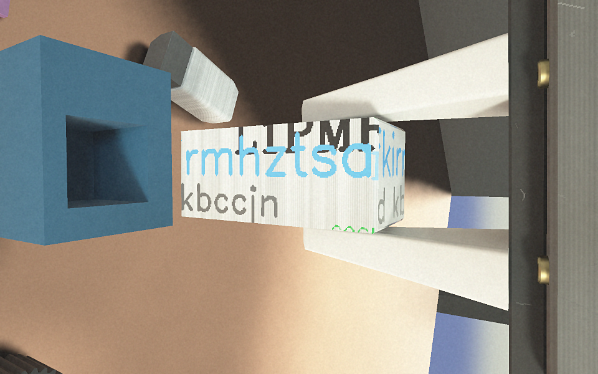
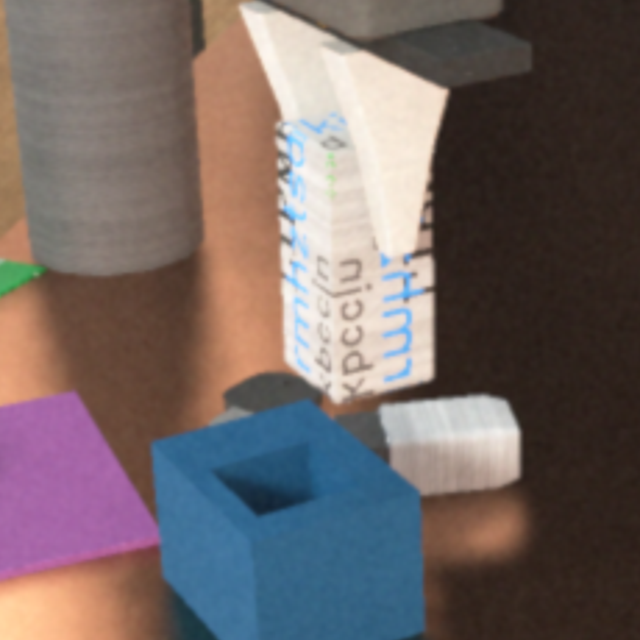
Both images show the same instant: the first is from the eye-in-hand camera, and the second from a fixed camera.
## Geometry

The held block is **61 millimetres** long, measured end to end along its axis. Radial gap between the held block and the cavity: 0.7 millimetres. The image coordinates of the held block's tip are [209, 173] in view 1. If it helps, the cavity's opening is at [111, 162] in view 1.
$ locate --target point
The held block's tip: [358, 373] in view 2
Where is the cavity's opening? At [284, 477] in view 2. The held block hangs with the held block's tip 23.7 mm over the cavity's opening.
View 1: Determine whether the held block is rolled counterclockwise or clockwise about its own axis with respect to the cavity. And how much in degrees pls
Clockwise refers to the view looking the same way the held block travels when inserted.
0.0 degrees
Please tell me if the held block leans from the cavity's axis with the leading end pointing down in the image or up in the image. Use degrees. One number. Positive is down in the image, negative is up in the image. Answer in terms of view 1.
-0.8
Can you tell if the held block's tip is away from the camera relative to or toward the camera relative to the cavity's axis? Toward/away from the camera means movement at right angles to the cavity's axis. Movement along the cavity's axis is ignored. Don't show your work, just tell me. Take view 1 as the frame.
Away
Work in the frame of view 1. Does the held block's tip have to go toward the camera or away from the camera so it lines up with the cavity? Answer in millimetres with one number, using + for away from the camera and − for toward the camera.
-18.9
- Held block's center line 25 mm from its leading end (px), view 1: [272, 174]
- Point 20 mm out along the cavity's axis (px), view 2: [279, 401]
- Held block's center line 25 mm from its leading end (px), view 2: [356, 275]
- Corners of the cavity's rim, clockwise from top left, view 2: [208, 469], [309, 440], [361, 485], [257, 517]
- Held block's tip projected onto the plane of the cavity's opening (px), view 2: [362, 463]
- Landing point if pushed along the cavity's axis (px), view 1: [161, 174]
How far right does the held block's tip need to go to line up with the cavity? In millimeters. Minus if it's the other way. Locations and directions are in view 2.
-18.7
